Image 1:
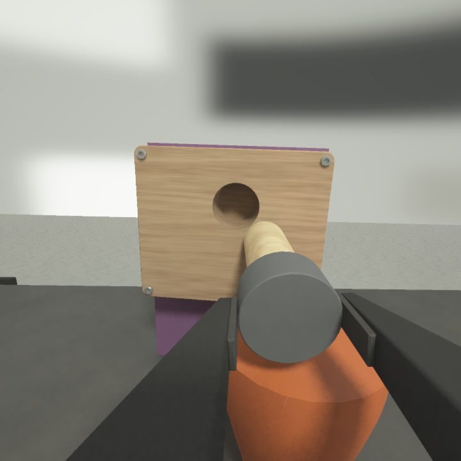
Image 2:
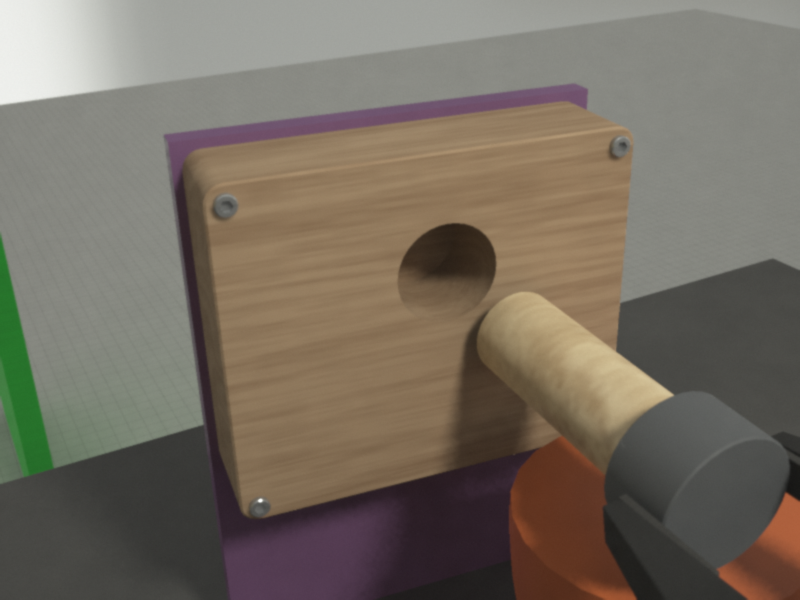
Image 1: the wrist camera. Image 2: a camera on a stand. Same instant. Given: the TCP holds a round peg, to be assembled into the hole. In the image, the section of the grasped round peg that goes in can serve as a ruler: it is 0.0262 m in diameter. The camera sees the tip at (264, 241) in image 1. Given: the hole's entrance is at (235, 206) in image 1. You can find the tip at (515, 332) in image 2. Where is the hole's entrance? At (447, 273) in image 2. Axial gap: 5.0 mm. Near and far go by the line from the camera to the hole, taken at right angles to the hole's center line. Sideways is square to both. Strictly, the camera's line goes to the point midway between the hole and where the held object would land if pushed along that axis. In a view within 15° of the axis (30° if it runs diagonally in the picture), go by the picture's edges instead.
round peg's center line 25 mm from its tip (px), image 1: (268, 255)
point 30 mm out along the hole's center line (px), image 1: (231, 215)
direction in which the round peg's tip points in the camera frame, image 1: [-0.01, -0.31, 0.95]
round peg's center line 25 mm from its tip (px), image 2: (563, 372)
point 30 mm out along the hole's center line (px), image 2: (493, 318)
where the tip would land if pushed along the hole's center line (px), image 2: (507, 324)
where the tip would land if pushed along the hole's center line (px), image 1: (264, 238)
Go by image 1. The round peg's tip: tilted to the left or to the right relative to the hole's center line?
left
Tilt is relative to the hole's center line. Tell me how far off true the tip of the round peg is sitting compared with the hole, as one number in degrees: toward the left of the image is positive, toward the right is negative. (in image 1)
5°
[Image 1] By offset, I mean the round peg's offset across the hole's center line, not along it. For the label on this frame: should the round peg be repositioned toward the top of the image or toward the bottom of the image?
Top
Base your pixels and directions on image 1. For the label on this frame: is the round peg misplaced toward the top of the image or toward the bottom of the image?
Bottom
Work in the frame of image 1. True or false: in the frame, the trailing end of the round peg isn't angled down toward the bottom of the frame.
False
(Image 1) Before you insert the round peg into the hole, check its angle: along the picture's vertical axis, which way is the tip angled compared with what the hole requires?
Up
